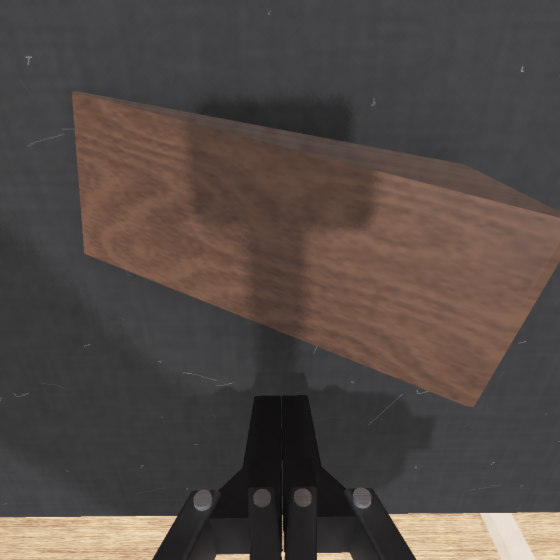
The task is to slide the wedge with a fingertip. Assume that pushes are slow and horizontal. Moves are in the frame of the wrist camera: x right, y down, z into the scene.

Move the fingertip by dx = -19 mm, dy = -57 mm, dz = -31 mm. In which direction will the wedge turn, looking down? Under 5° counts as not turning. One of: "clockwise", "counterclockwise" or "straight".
clockwise

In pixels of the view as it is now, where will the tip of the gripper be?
[212, 244]

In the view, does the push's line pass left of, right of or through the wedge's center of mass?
Left of it

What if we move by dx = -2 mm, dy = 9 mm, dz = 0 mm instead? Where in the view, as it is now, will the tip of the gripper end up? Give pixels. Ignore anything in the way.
[275, 437]

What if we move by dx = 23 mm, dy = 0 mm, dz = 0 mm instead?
[346, 413]
